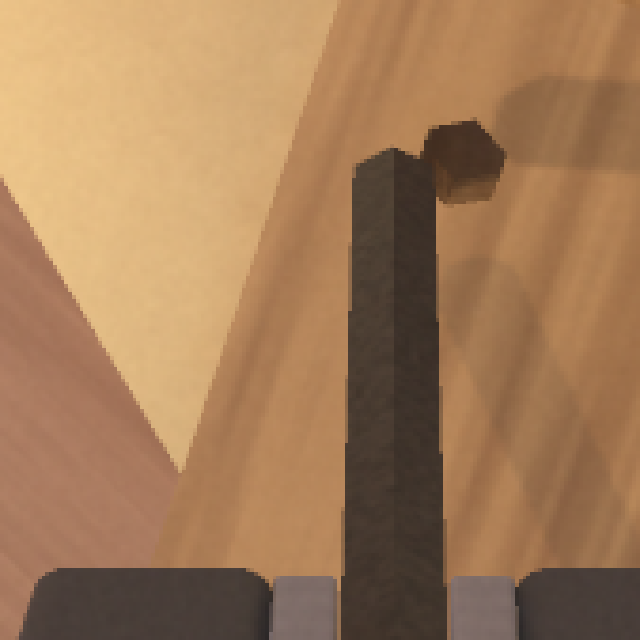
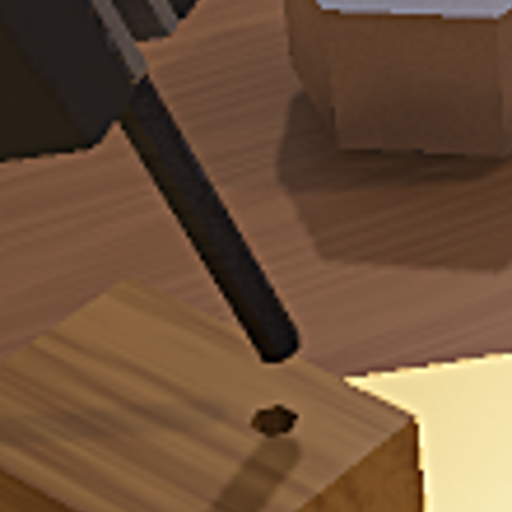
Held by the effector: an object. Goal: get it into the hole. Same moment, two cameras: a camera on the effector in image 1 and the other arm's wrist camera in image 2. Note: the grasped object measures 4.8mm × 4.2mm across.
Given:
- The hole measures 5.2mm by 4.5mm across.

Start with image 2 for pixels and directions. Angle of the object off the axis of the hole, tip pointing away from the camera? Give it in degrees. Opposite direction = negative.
-4
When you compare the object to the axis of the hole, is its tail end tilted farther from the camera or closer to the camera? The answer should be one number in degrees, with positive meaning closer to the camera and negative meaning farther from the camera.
-4
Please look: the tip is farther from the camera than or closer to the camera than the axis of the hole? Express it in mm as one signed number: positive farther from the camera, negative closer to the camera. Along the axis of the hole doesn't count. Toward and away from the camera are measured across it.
2.2
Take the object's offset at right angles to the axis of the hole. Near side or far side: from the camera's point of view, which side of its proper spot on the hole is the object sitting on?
Far side
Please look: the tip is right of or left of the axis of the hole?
Right
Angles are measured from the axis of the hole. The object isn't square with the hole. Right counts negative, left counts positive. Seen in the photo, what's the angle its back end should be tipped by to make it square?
-19°
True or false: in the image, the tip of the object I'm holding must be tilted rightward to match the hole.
False
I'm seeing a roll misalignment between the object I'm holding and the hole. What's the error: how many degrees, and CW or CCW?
17° CCW
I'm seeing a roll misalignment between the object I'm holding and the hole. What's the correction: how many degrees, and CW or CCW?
17° CW
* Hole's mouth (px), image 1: (460, 163)
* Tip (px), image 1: (393, 182)
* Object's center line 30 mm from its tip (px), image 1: (393, 585)
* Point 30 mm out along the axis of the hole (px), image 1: (396, 331)
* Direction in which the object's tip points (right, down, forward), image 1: [0.00, -0.42, 0.91]
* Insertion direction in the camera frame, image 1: [0.12, -0.11, 0.99]
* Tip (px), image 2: (282, 350)
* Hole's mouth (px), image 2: (274, 420)
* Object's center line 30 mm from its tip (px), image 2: (140, 111)
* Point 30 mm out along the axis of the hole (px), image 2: (236, 171)
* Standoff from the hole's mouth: 7.1 mm
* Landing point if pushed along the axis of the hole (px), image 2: (290, 405)
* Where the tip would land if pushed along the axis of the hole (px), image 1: (408, 151)
